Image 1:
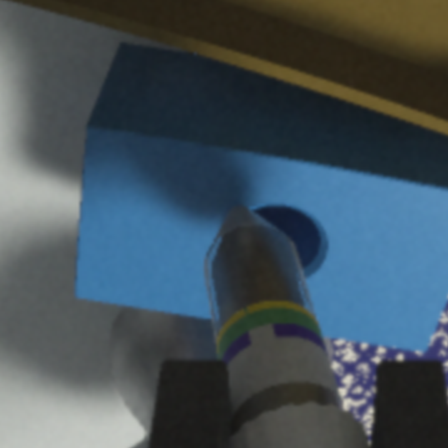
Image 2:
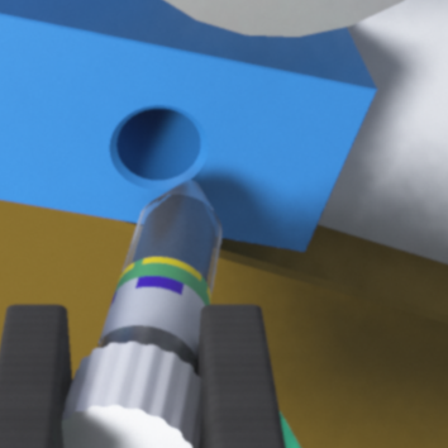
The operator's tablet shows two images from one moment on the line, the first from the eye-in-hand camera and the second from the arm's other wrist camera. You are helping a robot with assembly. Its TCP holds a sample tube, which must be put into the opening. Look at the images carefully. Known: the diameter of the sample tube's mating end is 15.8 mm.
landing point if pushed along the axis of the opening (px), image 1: x=239, y=209
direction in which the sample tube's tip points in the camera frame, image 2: [0.19, -0.61, 0.77]
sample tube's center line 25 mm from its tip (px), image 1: x=260, y=307
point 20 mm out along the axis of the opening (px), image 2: x=161, y=209
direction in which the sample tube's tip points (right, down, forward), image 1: [-0.19, -0.65, 0.73]
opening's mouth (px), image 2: x=158, y=149

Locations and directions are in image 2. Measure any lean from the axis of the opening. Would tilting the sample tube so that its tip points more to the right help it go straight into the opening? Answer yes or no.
no

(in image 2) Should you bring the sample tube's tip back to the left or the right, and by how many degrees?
The left, 11°
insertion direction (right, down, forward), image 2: [0.00, -0.63, 0.77]
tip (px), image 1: x=239, y=214
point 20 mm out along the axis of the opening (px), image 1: x=273, y=318

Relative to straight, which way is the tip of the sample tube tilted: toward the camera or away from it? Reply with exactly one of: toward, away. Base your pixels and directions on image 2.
away

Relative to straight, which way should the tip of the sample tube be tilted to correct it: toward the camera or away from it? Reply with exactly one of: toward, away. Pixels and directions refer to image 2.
toward
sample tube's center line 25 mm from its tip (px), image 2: x=170, y=265
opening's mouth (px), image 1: x=276, y=245
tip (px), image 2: x=190, y=188
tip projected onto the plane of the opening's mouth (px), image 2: x=189, y=183

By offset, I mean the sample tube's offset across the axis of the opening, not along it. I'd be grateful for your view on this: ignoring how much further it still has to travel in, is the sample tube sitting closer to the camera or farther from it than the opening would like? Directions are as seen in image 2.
farther

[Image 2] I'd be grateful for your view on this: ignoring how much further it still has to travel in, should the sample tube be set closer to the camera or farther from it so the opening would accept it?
closer
